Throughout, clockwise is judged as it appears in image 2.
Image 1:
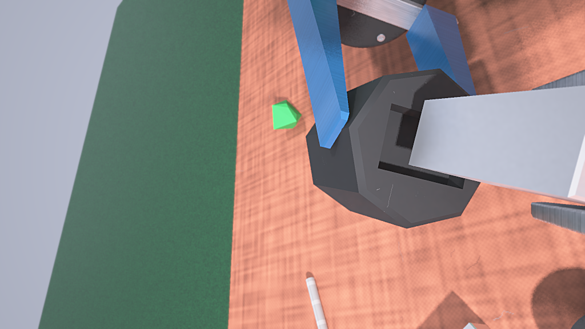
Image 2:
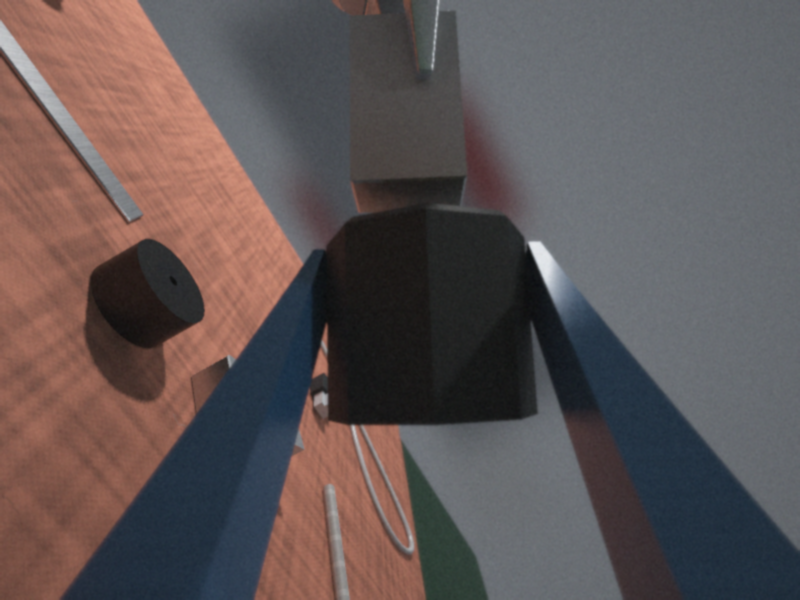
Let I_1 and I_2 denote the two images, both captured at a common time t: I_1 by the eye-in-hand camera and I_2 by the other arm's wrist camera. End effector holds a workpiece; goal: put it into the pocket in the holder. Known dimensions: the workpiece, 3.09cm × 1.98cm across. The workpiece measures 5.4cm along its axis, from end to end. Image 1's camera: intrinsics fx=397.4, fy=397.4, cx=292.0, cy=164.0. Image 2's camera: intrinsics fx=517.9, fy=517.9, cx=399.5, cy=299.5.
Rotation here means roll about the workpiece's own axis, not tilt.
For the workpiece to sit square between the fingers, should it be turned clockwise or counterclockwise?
clockwise
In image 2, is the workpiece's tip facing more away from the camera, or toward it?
toward
